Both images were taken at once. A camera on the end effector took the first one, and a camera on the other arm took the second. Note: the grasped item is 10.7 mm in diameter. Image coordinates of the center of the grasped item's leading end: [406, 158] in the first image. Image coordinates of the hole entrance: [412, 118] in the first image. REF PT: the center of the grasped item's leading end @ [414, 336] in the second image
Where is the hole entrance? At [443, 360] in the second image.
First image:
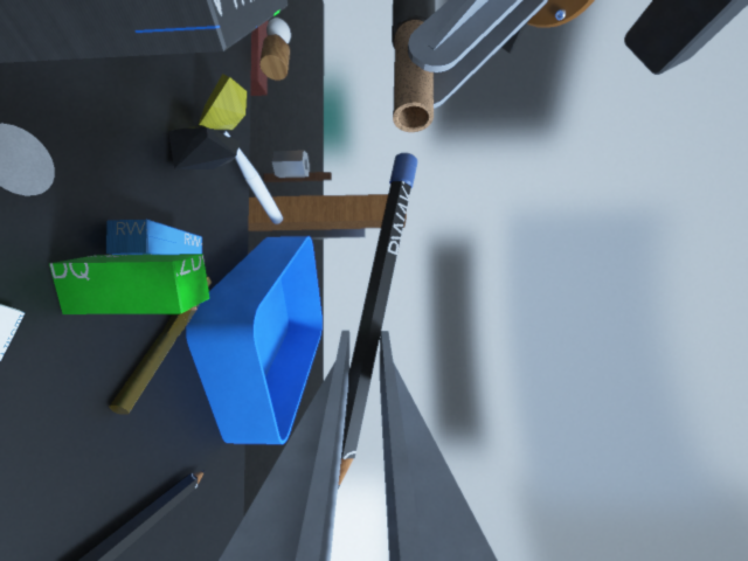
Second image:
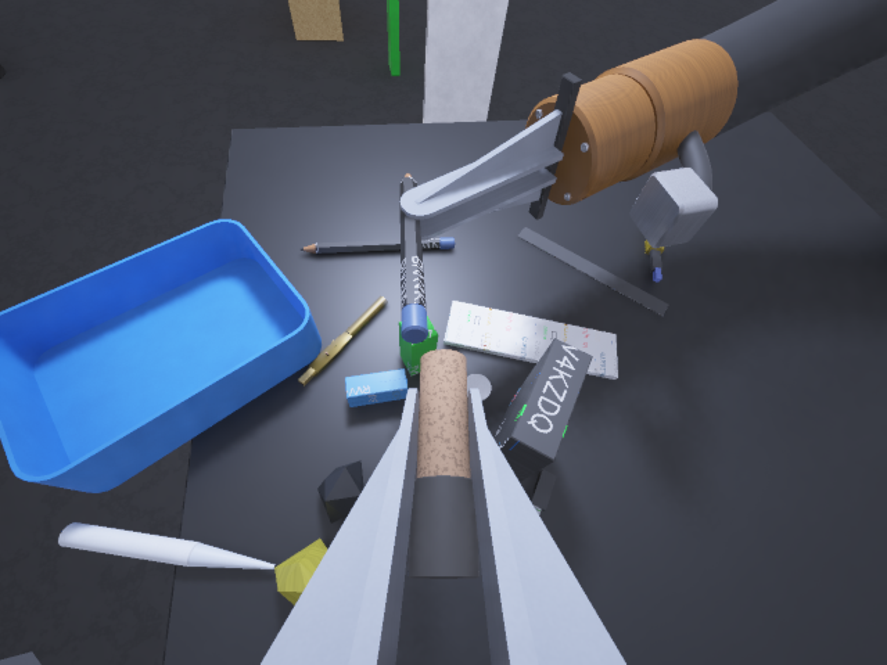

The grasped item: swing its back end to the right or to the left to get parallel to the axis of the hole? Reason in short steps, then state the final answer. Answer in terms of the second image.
Leading end at [414, 336]
50 mm back along its center line: [411, 259]
If it were straight, that would be at [419, 245]
The difference has a component of 7.8 px to the left
At about 2.11 px/mm, that's 7.8 / 2.11 = 3.7 mm
Its back end leans asin(3.7 / 50) = 4° that way, so its leading end points to the right
Answer: Right

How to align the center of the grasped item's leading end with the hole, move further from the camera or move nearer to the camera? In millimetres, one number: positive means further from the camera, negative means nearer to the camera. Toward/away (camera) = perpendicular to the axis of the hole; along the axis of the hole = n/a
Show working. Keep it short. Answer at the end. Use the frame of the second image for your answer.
The second image: leading end at [414, 336], hole at [443, 360]
The first image: leading end at [406, 158], hole at [412, 118]
Let g be the gap along the axis, d the offset away from the second image's camera, and s the offset to the right in the second image
s ≈ -11.3 mm
In the second image it looks 9.6 mm out along the axis: 0.89 g - 0.46 d - 0.02 s = 9.6
In the first image it looks -2.7 mm across the axis (right is positive): -1.0 d + 0.1 s = -2.7
Solving: g = 11.3 mm, d = 1.6 mm
Answer: -1.6

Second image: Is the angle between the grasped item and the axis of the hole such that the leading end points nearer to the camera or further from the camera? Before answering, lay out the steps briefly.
Leading end at [414, 336]
50 mm back along its center line: [411, 259]
If it were straight, that would be at [419, 245]
The difference has a component of 13.2 px further from the camera
At about 1.49 px/mm, that's 13.2 / 1.49 = 8.9 mm
Its back end leans asin(8.9 / 50) = 10° that way, so its leading end points nearer to the camera
Answer: Nearer
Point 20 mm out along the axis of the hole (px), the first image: [412, 159]
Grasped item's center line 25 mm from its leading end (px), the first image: [395, 209]
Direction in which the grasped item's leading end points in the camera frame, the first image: [0.21, -0.96, 0.17]
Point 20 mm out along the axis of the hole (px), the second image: [443, 316]
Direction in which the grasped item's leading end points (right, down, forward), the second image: [0.08, 0.74, -0.67]
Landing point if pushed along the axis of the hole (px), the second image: [413, 361]
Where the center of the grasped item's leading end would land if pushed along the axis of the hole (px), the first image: [406, 136]
